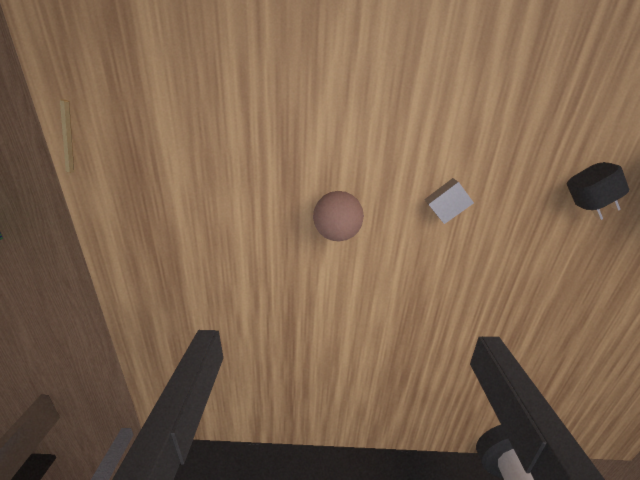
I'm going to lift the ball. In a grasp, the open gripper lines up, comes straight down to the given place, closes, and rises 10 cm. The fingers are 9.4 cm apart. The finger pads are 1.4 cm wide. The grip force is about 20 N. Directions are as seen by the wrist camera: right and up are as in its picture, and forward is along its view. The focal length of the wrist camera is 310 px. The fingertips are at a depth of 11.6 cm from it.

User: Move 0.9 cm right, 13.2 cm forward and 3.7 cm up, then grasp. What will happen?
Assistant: A finger catches its edge, and pushes it aside.
